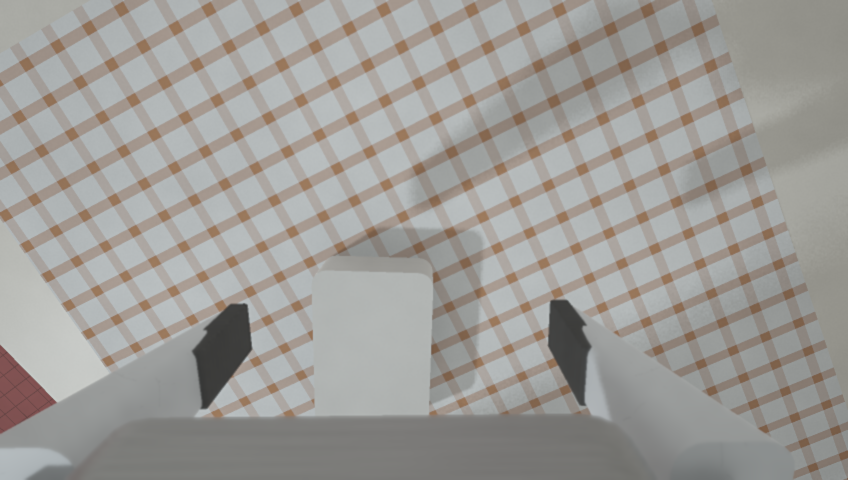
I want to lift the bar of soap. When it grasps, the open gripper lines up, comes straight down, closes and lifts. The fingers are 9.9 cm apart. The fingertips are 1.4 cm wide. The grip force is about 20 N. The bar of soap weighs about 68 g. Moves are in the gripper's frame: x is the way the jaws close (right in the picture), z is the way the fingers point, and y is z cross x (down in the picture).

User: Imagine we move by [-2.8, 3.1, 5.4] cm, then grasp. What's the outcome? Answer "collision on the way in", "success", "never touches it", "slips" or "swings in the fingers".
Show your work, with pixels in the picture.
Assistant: Open fingertips: [237, 342] and [455, 339]
Their height above the table: 0.8 cm
Way in: clear.
The fingers overlap it by 1.5 cm from their tips.
Width at the pads: 4.9 cm
Once gripped, the pads press on it head-on.
Weight: about 68 g
Center of mass: [374, 346], 0.1 cm horizontally from the middle of where it's gripped
The pads can hold that.
Answer: success

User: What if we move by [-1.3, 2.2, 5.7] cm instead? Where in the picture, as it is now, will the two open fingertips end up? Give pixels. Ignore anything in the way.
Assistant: [271, 321] and [488, 319]

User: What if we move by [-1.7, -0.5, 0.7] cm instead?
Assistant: [206, 305] and [494, 302]
